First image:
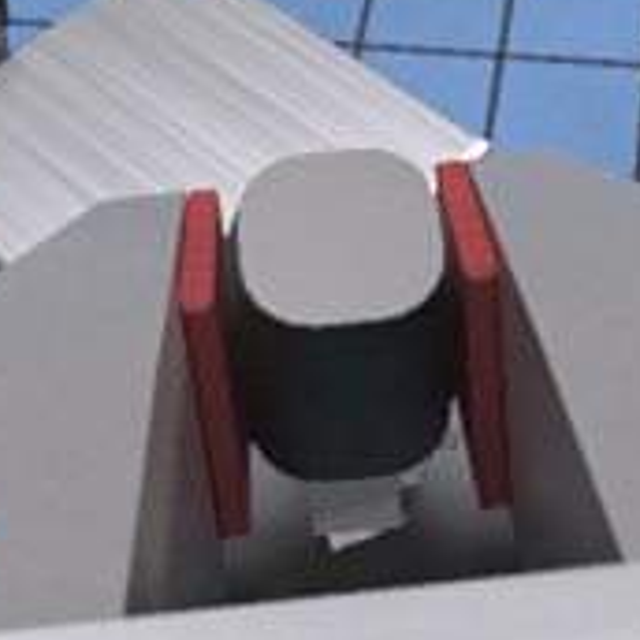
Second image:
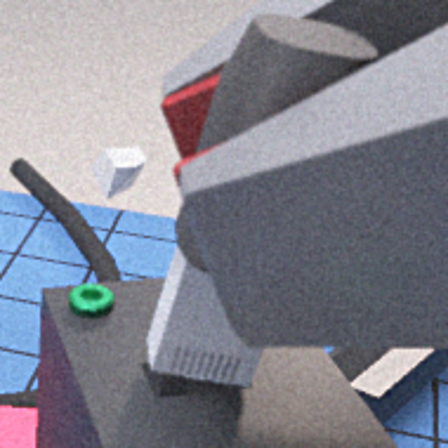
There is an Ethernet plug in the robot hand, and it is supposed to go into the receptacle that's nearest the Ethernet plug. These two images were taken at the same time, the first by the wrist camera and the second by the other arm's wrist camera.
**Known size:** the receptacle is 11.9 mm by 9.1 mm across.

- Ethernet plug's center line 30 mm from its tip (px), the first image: (342, 297)
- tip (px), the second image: (196, 364)
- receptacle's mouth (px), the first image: (349, 472)
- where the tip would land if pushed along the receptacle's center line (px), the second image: (194, 374)
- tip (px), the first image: (349, 461)
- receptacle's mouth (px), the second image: (195, 375)
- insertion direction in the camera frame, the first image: [0.10, 0.56, 0.82]
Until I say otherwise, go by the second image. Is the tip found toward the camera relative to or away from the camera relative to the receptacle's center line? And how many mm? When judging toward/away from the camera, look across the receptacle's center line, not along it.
away, 0.1 mm
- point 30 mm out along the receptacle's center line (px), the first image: (314, 252)
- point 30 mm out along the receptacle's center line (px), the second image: (236, 136)
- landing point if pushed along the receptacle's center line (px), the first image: (351, 471)
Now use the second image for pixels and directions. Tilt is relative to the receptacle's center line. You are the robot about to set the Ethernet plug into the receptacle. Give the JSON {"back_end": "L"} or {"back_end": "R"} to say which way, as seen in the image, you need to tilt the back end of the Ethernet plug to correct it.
{"back_end": "L"}
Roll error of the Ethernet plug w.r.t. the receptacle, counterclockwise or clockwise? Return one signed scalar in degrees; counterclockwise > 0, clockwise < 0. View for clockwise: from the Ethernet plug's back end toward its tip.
-14
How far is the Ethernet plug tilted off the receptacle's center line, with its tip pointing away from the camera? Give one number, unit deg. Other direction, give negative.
-4
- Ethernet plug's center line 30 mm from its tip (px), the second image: (283, 120)
